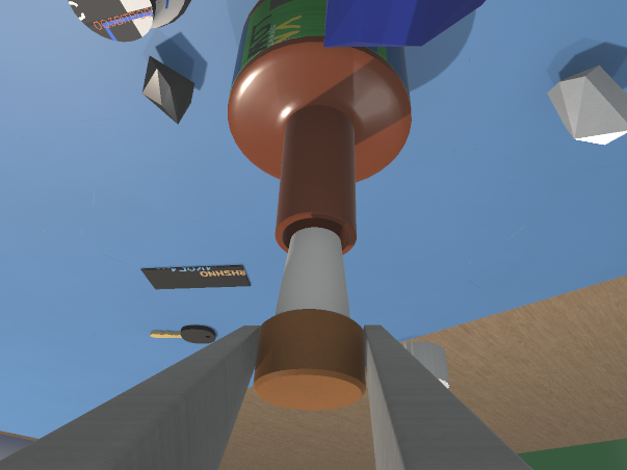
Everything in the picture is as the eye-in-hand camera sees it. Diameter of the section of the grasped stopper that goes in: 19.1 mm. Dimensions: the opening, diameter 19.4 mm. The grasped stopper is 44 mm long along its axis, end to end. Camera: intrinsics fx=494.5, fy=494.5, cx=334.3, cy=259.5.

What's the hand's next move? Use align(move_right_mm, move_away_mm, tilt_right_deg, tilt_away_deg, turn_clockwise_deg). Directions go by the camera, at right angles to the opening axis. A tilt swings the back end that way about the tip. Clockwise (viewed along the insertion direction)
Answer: align(0.0, -0.1, 0, 0, 0)
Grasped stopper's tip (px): (315, 242)
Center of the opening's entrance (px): (315, 238)
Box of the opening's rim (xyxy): [282, 217, 349, 257]
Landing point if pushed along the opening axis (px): (315, 239)
